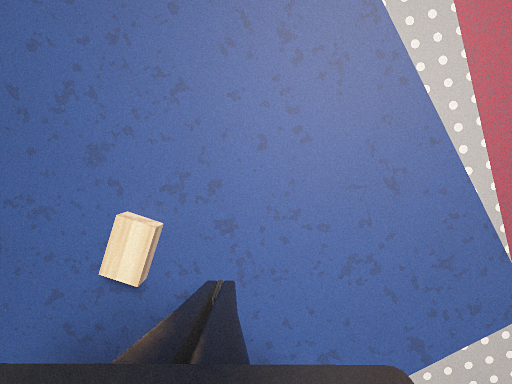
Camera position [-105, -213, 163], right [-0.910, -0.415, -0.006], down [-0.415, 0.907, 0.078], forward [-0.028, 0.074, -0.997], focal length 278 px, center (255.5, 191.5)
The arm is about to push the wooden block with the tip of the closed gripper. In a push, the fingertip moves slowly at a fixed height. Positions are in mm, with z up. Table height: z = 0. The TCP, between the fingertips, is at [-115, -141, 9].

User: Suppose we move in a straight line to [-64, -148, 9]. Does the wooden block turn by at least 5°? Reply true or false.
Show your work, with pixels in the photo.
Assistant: The push goes from [220, 291] to [145, 244].
In the photo, it goes mostly left.
The center of mass is at [132, 248].
The push's line passes above the center of mass.
Pushing left, above the center of mass, turns it counterclockwise.
Answer: true

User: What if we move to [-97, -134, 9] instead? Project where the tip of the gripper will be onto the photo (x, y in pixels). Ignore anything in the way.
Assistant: [187, 290]

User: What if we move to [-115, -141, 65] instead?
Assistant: [200, 357]

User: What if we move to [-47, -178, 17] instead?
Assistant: [129, 186]

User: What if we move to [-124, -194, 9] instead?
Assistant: [274, 215]
